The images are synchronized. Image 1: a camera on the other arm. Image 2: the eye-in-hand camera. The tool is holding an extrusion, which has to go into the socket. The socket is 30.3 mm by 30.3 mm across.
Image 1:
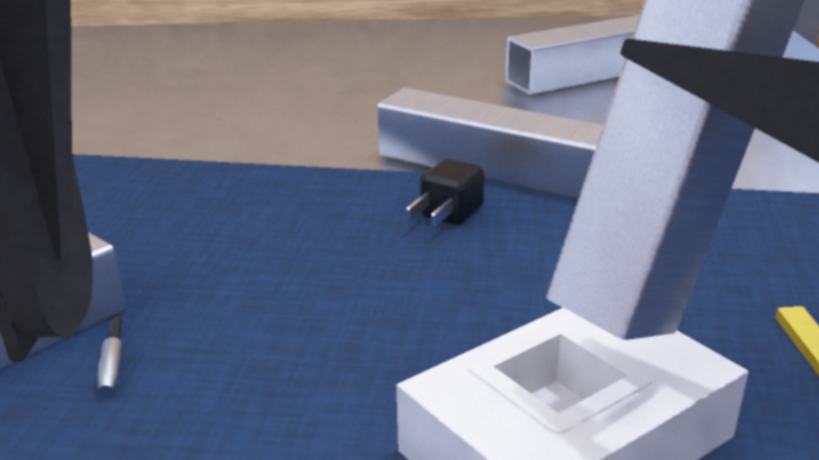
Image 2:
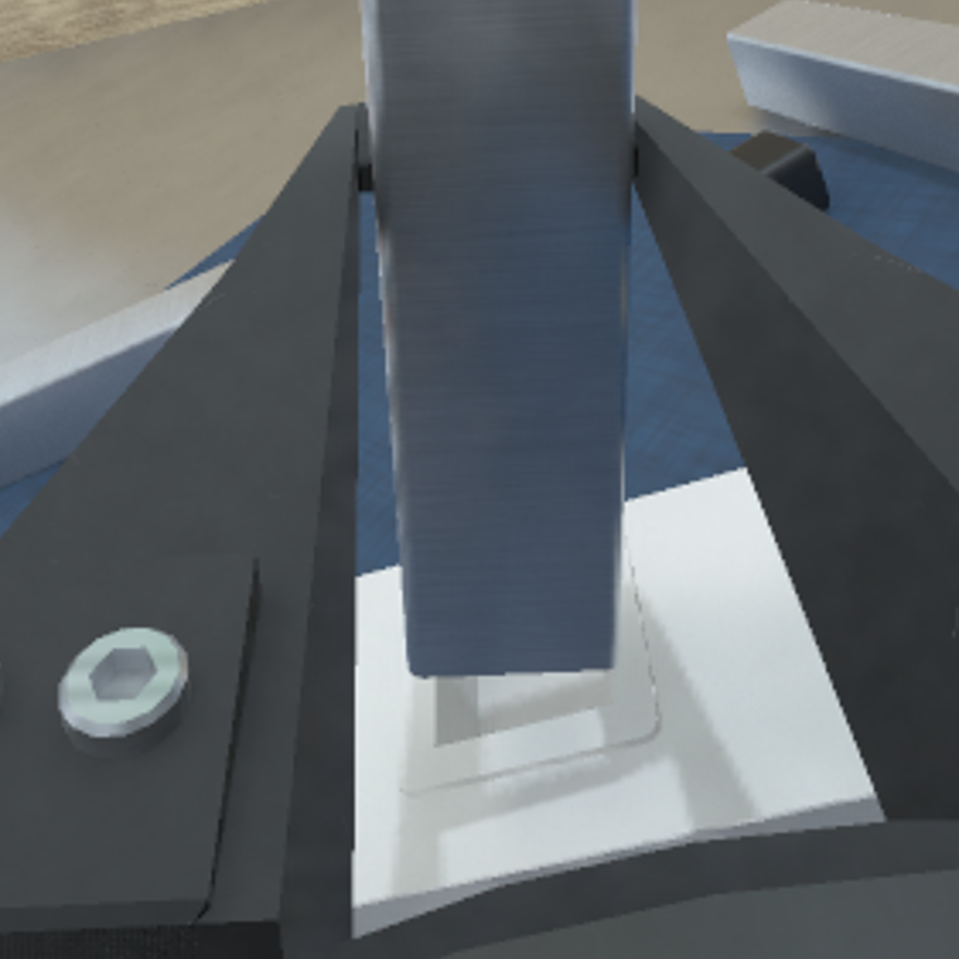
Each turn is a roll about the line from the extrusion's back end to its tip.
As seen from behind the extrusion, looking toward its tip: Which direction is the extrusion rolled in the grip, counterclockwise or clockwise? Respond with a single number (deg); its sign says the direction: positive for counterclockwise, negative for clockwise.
0
